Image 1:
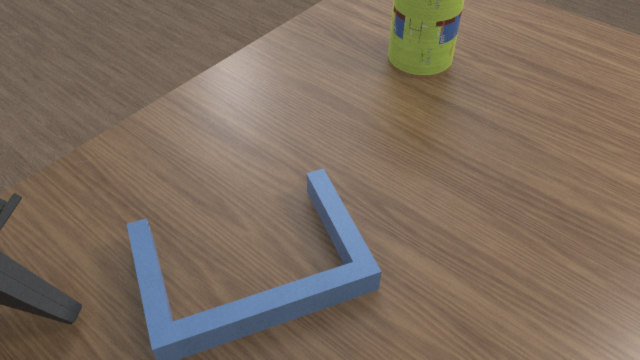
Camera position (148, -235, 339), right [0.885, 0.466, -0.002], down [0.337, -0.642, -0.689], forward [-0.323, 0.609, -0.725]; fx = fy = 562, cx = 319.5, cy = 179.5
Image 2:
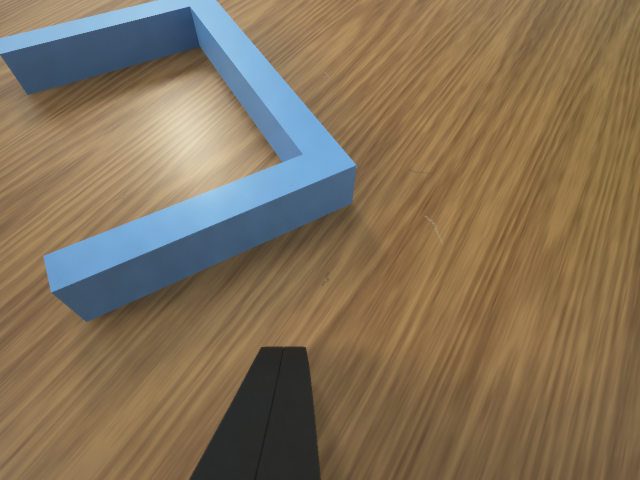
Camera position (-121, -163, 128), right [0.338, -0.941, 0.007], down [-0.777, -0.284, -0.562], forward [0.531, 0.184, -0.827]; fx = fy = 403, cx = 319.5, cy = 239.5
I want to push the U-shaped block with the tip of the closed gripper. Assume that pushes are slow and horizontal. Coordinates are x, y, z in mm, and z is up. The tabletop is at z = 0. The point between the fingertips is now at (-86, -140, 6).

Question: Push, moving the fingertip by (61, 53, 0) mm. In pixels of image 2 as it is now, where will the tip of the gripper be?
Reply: (222, 172)

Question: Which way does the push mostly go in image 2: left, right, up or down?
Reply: up

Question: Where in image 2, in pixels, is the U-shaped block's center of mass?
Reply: (197, 103)

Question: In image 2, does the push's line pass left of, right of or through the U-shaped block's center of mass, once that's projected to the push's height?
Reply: Through it

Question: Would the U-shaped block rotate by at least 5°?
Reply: No

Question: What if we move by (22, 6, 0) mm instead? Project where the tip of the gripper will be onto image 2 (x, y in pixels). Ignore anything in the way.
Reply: (292, 285)
